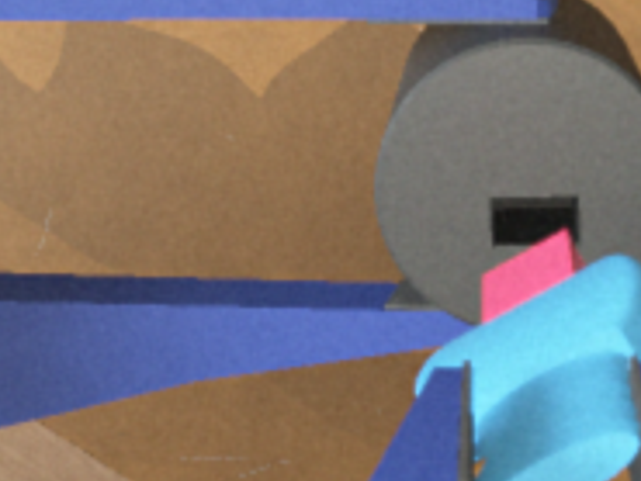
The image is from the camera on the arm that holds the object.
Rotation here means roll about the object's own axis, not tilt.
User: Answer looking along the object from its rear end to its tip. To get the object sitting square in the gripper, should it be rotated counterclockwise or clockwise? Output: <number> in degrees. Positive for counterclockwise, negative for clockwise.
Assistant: -29
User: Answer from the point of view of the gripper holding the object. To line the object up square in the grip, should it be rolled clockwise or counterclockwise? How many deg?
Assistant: Clockwise, 29°
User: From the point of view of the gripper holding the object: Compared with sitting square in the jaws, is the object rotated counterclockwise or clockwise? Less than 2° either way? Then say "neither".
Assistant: Counterclockwise
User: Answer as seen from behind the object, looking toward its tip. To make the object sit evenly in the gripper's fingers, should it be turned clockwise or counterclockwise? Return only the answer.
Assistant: Clockwise
